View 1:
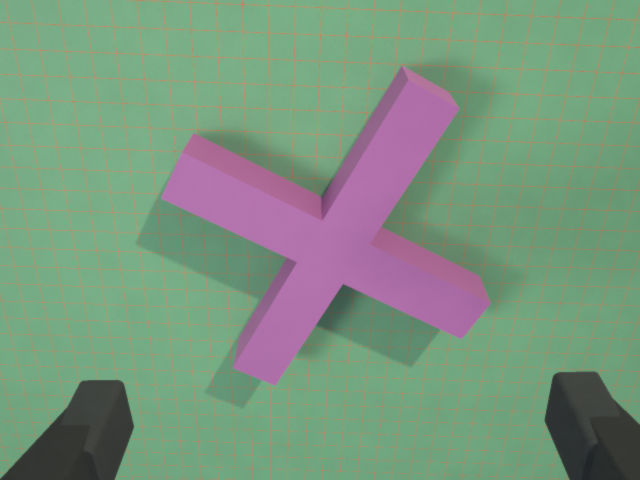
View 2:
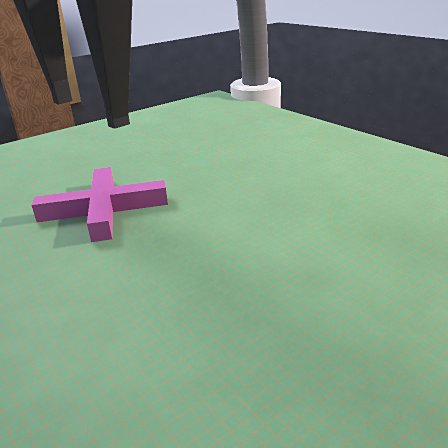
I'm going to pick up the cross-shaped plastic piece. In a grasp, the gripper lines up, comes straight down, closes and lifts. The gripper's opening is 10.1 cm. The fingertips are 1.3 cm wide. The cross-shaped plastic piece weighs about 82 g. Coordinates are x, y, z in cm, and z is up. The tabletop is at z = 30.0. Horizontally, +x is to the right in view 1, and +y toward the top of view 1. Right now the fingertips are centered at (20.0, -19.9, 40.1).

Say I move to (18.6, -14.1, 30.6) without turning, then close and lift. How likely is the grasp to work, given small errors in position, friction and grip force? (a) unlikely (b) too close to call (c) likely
a

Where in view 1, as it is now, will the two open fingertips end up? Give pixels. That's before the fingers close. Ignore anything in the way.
(143, 74) and (446, 66)

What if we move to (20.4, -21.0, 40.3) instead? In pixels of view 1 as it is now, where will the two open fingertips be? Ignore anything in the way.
(151, 444) and (559, 438)

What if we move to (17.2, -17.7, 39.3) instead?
(11, 312) and (434, 304)

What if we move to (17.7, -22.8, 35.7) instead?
(110, 376) and (418, 371)

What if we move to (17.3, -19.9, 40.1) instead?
(22, 403) and (438, 396)

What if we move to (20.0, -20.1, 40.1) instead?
(131, 412) and (545, 405)

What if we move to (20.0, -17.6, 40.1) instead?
(115, 328) and (565, 319)
